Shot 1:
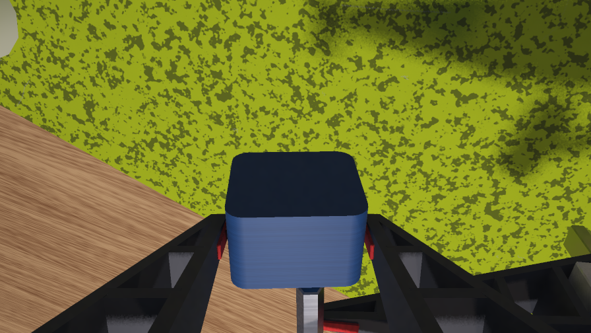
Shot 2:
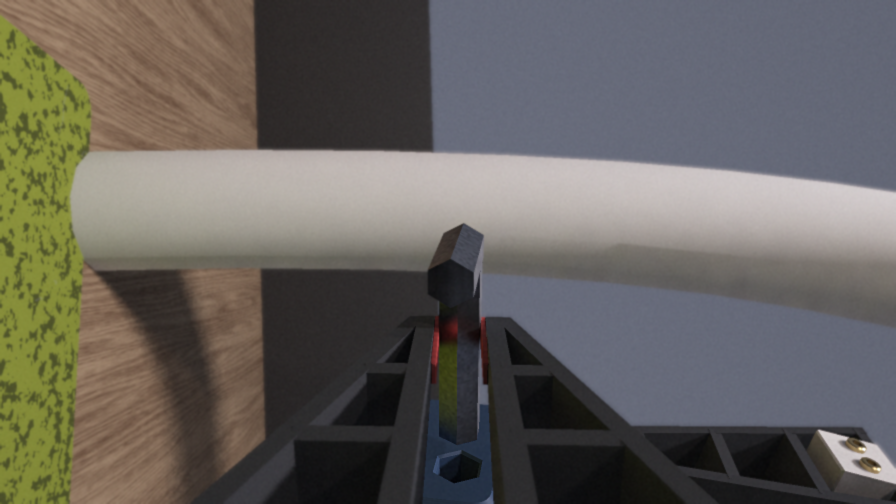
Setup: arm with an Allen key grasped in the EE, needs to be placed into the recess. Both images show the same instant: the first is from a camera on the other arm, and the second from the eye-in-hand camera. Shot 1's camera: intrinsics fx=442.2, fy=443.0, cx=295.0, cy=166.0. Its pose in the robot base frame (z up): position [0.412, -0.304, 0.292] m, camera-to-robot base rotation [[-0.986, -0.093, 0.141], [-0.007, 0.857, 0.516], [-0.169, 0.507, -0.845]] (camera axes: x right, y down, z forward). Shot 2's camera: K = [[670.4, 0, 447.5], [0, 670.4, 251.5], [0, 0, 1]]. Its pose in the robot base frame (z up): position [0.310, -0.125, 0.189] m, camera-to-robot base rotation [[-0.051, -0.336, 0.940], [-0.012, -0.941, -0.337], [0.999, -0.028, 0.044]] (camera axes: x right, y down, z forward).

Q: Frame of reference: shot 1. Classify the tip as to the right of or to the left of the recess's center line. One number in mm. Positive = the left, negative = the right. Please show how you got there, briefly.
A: Tip at (310, 284), recess at (317, 268)
Gap along the axis ≈ 6.3 mm
Pushed straight in, it lands at (310, 268)
Its miss has a component of 6.6 px to the left
Scale that way ≈ 3.38 px/mm
Offset = 6.6 / 3.38 = 2.0 mm
Answer: +2.0

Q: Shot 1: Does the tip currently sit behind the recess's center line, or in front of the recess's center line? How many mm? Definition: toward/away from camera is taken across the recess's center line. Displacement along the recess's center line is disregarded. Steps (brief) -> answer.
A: Shot 1: tip at (310, 284), recess at (317, 268)
Shot 2: tip at (459, 433), recess at (457, 466)
Let g be the gap along the axis, d the offset away from shot 1's camera, and s the offset to the right in shot 1
s ≈ -2.0 mm
In shot 1 it looks 4.7 mm out along the axis: 0.73 g - 0.68 d - 0.01 s = 4.7
In shot 2 it looks 0.2 mm across the axis (right is positive): -1.0 d - 0.03 s = 0.2
Solving: g = 6.3 mm, d = -0.1 mm
Answer: 0.1 mm in front
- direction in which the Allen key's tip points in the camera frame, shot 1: [-0.02, -0.86, -0.50]
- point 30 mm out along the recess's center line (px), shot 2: (459, 330)
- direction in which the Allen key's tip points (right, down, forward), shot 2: [0.00, 0.93, 0.36]
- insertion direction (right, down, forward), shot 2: [0.00, 0.94, 0.34]
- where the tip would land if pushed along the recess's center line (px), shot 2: (459, 459)
